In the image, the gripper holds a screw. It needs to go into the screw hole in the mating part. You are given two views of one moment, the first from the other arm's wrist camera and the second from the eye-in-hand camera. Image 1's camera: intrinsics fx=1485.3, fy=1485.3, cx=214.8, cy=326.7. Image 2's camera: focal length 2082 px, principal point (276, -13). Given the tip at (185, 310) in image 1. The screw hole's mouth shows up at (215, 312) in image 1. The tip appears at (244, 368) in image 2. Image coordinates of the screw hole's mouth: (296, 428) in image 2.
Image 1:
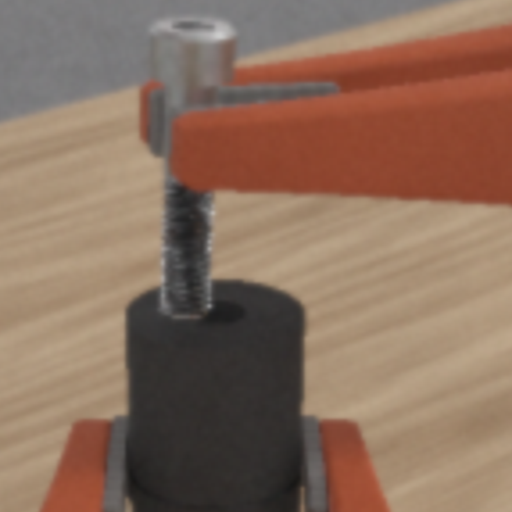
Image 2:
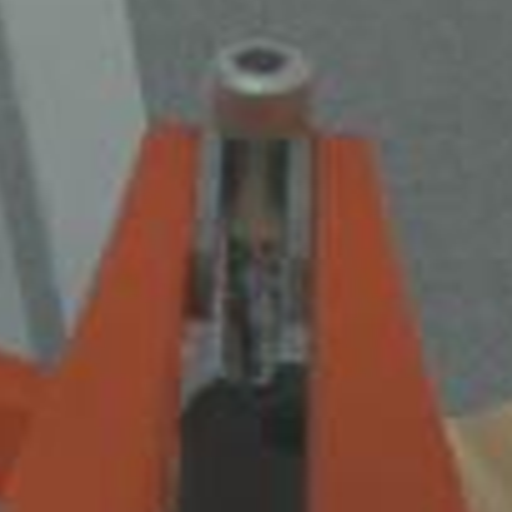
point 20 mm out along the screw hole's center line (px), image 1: (215, 119)
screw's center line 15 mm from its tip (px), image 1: (189, 161)
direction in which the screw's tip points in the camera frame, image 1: [-0.03, 0.92, 0.39]
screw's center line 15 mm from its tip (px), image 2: (253, 207)
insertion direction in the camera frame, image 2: [-0.04, 0.92, 0.39]
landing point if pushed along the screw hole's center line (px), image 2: (243, 394)
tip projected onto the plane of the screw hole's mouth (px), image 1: (185, 333)
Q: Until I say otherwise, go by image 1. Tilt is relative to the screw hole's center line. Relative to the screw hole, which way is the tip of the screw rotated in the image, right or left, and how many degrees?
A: Left, 2 degrees
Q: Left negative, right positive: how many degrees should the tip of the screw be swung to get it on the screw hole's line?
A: 2°
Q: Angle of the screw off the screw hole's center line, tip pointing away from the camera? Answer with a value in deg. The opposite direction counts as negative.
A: -1
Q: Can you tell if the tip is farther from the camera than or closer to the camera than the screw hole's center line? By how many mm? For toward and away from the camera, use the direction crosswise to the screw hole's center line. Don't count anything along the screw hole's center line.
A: 5 mm closer
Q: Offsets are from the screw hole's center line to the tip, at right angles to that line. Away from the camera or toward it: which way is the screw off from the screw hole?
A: toward
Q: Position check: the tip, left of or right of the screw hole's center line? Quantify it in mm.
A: 3 mm left
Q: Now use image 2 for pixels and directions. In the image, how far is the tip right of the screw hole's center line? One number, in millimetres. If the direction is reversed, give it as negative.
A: -4
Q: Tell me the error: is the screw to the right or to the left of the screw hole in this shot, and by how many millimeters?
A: To the left, 4 millimeters
